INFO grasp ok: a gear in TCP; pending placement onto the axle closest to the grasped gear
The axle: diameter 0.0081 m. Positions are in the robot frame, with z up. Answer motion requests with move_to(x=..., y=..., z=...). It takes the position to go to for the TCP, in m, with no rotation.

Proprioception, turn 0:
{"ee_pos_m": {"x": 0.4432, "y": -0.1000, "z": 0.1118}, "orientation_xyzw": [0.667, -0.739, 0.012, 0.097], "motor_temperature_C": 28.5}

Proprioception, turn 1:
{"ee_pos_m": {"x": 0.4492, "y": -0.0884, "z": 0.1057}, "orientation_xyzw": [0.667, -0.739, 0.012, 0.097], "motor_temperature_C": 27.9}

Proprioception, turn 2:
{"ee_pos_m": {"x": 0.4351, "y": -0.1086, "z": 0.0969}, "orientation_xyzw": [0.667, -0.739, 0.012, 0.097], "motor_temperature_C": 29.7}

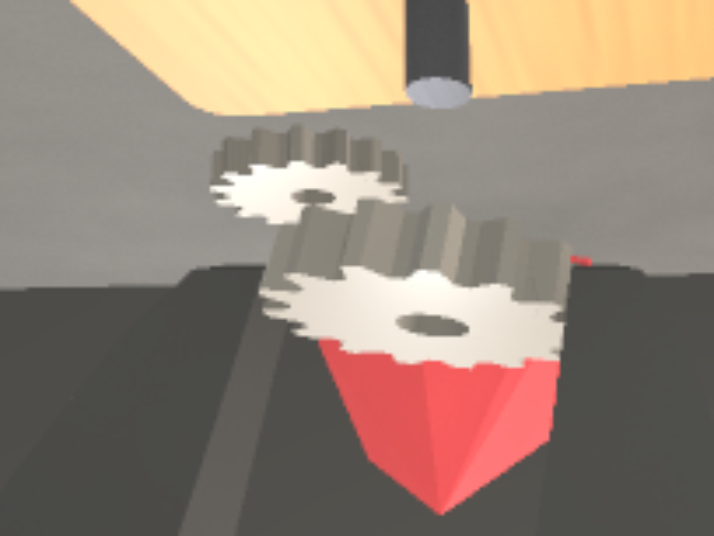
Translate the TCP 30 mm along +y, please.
move_to(x=0.4351, y=-0.0786, z=0.0969)

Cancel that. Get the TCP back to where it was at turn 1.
move_to(x=0.4492, y=-0.0884, z=0.1057)
